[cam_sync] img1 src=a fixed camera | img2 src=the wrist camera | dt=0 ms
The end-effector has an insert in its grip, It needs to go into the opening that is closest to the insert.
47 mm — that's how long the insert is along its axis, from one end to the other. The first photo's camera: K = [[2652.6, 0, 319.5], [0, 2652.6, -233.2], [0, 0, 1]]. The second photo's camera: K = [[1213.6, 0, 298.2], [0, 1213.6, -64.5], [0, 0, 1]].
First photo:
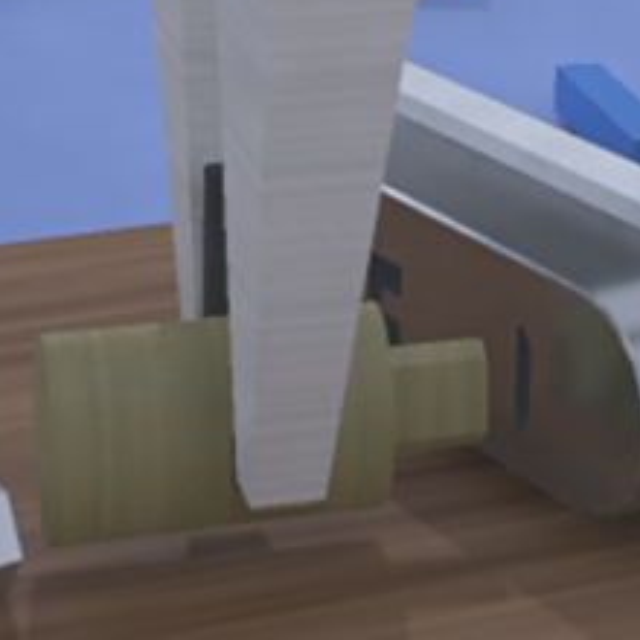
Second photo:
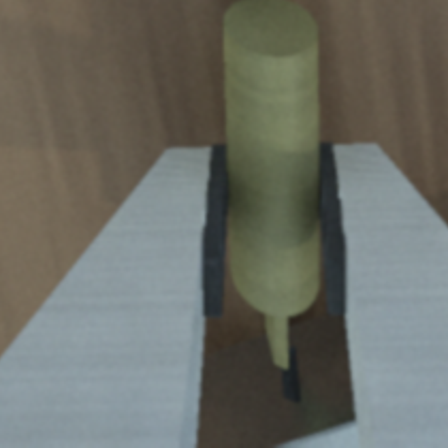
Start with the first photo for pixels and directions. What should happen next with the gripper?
Swing the insert's tail end 8° toward the bottom of the picture and 16° toward the viewer, pivoting on its tip. Roll it 6° clockwise, as seen from its tail end. Then guide it straight in.
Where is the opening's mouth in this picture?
(522, 381)
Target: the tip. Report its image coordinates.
(484, 392)
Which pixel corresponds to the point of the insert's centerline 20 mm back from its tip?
(301, 412)
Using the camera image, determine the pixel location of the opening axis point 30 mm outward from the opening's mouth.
(286, 445)
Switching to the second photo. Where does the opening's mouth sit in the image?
(290, 374)
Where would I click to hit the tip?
(275, 345)
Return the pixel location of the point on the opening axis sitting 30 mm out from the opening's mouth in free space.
(217, 194)
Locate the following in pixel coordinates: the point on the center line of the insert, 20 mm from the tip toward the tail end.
(273, 215)
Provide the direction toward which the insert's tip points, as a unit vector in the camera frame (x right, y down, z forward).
[0.01, 0.96, 0.29]
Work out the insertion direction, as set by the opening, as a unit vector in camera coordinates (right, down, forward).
[0.32, 0.90, 0.30]
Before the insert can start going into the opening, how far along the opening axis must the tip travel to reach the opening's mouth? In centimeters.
0.54 cm
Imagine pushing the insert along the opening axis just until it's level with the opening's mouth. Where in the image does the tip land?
(288, 375)
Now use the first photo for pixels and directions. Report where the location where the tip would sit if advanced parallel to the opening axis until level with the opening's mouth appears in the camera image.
(524, 381)
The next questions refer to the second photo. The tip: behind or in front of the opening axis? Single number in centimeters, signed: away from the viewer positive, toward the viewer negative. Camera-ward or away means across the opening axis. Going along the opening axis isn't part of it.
0.00
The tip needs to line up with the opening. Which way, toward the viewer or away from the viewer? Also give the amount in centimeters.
0.00 cm
